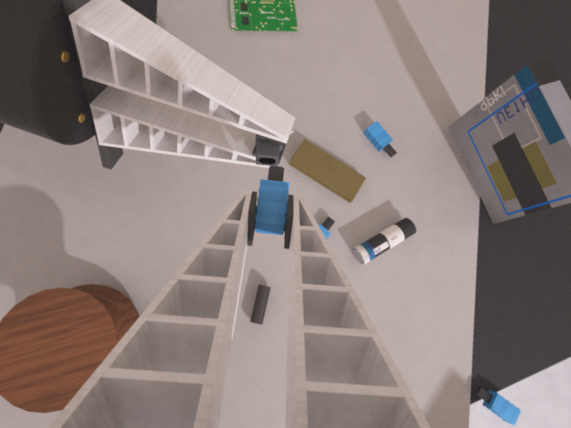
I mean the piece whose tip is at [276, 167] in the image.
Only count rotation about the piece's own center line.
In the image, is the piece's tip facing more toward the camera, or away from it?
Away
